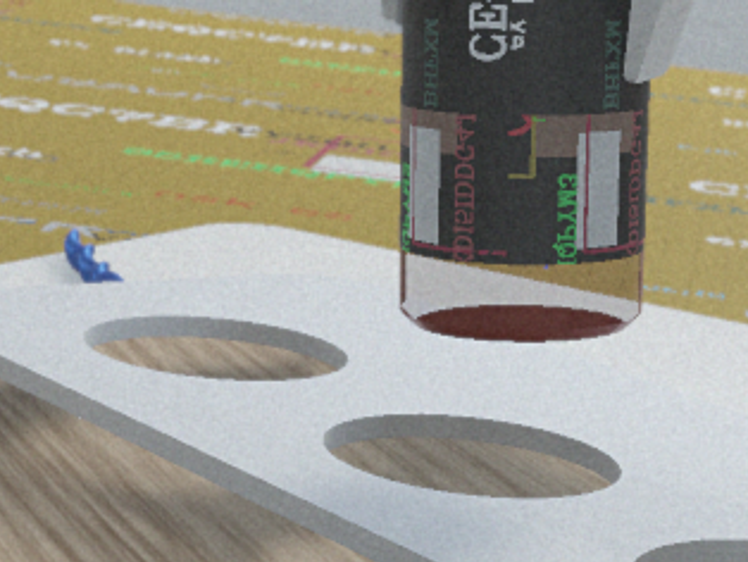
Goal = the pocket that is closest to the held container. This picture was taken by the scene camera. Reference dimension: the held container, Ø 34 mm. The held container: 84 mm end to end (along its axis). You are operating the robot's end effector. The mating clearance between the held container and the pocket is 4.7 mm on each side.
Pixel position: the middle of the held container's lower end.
(519, 322)

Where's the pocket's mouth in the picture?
(471, 454)

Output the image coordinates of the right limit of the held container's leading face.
(627, 324)

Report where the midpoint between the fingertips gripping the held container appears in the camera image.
(521, 48)

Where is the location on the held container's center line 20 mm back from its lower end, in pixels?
(523, 180)

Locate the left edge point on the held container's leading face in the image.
(413, 321)

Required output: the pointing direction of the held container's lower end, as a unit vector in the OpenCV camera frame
[0.00, 0.96, 0.27]

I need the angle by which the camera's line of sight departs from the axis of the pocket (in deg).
75.0

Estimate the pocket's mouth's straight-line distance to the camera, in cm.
37.7 cm

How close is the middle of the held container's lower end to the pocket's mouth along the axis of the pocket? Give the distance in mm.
20.8 mm

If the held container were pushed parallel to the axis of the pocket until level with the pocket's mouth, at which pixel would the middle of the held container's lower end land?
(502, 464)

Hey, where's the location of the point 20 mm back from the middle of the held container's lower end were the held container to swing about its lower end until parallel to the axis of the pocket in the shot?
(537, 181)

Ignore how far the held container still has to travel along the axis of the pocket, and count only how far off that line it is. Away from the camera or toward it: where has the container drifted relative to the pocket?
Toward it

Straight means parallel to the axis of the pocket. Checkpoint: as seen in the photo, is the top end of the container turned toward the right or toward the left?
left

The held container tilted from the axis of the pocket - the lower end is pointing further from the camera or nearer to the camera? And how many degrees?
1.8° nearer

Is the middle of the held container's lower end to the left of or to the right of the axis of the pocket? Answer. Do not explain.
Right

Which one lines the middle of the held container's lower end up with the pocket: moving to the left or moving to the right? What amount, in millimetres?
4.6 mm left
